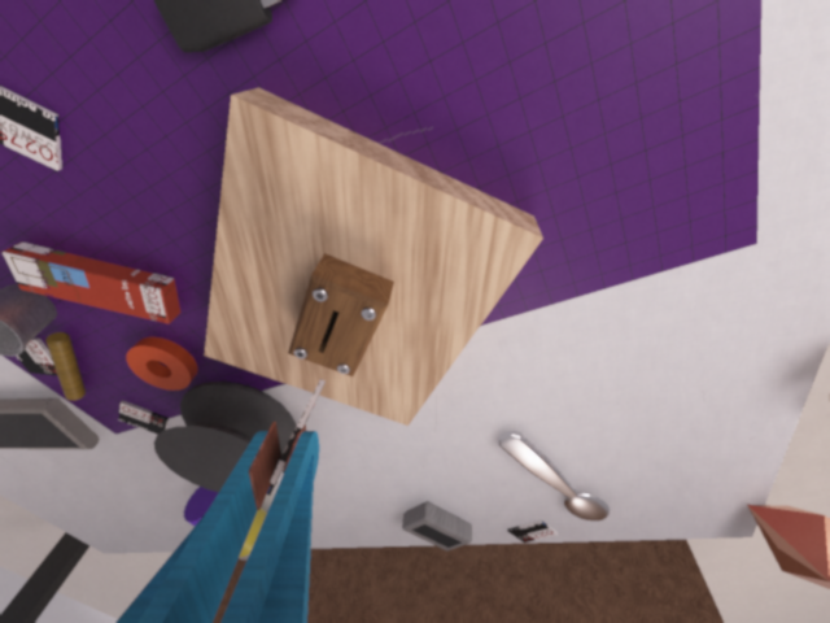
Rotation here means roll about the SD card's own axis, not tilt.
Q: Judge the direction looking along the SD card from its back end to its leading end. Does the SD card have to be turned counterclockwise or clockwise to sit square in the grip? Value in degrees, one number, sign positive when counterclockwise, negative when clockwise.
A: 25
